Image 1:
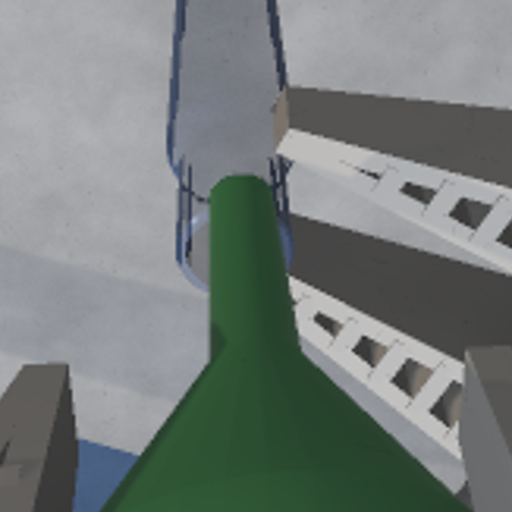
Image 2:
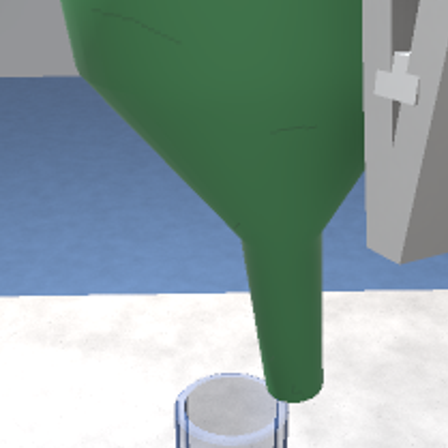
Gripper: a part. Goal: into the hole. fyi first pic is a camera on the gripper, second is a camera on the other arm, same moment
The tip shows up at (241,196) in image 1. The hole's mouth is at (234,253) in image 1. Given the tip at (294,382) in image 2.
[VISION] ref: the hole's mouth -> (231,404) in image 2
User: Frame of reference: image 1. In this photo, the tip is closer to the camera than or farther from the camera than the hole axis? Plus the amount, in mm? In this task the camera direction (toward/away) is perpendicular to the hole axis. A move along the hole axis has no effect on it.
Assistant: Closer, 10 mm
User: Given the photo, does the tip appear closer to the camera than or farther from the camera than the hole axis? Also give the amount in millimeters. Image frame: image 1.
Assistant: Closer, 10 mm
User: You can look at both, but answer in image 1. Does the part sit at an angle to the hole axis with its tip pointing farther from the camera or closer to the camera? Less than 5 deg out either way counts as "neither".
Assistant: Closer
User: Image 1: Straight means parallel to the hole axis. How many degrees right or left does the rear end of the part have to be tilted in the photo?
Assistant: 2° left.
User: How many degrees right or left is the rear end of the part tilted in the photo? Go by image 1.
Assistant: 2° right.
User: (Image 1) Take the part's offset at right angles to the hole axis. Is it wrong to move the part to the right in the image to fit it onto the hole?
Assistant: Yes
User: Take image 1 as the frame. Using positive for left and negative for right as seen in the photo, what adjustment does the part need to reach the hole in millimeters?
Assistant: +1 mm
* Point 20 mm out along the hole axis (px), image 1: (238,367)
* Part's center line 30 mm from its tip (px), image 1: (260,405)
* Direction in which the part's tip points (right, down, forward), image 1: [-0.07, -0.58, 0.81]
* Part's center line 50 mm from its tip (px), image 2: (262,24)
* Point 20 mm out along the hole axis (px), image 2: (231,275)
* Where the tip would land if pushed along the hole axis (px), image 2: (294,387)
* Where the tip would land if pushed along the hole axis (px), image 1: (240,193)
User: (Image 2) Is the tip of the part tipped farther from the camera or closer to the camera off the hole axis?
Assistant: Farther
